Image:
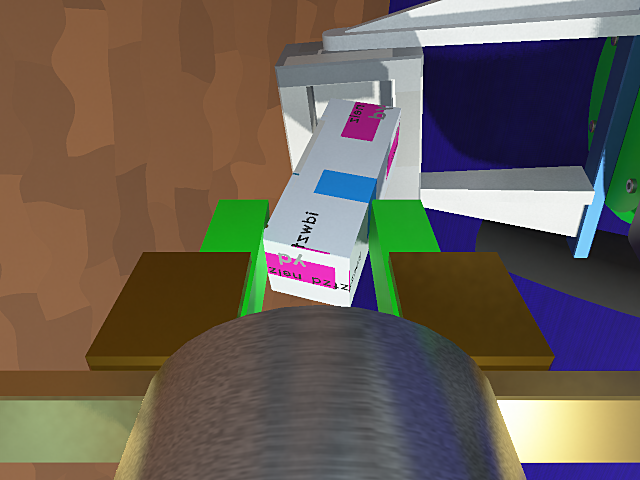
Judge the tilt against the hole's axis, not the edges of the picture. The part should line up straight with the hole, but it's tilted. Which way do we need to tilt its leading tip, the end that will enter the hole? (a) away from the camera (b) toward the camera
a

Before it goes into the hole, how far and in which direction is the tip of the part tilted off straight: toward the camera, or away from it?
13° toward the camera

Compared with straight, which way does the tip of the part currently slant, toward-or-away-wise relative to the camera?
Toward the camera

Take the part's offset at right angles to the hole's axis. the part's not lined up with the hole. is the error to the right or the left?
to the right

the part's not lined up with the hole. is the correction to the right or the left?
to the left

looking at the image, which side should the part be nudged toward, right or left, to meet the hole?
left

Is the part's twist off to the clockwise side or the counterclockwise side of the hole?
clockwise

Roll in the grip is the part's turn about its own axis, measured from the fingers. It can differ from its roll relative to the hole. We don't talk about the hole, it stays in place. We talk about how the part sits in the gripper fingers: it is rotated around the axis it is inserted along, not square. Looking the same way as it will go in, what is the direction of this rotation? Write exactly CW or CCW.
CCW

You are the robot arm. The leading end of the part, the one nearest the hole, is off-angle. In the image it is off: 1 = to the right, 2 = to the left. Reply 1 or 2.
1
